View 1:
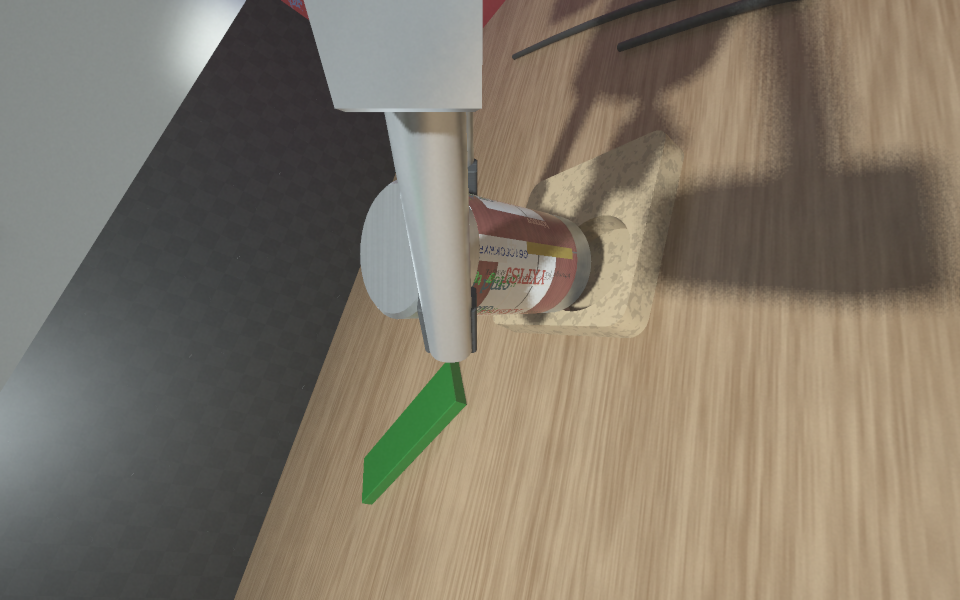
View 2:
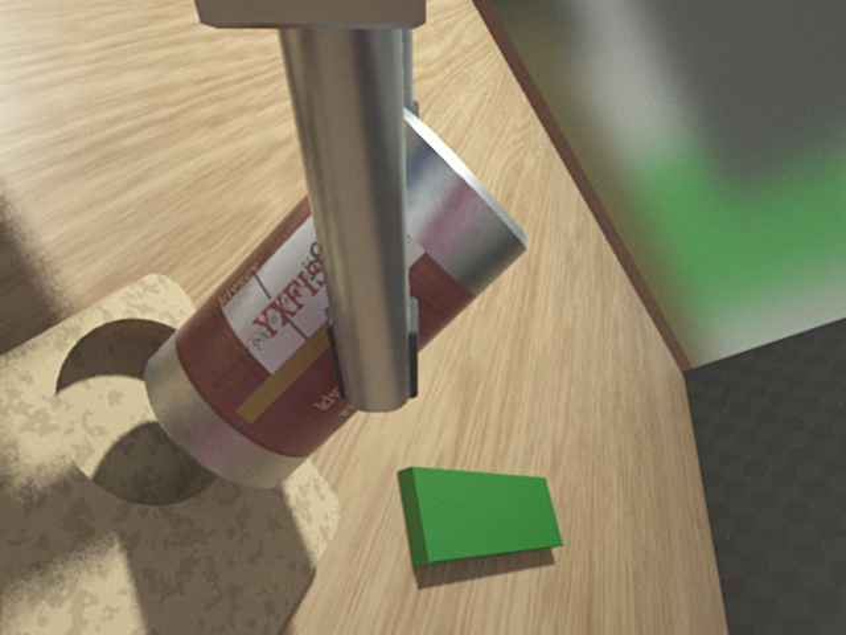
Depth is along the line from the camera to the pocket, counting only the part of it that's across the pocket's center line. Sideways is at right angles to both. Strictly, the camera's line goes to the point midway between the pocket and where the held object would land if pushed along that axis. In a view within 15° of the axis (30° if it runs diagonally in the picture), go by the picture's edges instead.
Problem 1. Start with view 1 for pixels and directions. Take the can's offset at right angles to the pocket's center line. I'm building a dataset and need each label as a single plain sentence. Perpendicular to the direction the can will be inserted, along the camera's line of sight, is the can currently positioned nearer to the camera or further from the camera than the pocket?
It is positioned further from the camera.
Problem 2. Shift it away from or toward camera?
Toward
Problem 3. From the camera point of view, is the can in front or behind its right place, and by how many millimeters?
Behind, 8.5 mm
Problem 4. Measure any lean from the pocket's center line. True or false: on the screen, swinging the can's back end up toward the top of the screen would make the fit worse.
False
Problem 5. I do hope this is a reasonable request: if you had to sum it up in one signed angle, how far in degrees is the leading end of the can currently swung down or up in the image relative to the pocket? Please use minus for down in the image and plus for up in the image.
+13°
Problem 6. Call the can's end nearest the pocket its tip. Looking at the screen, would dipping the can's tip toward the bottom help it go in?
Yes
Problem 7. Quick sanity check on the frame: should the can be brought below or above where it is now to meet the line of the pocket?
Above
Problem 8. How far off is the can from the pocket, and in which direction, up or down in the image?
9.6 mm down
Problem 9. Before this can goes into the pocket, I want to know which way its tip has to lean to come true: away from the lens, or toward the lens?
Toward the lens
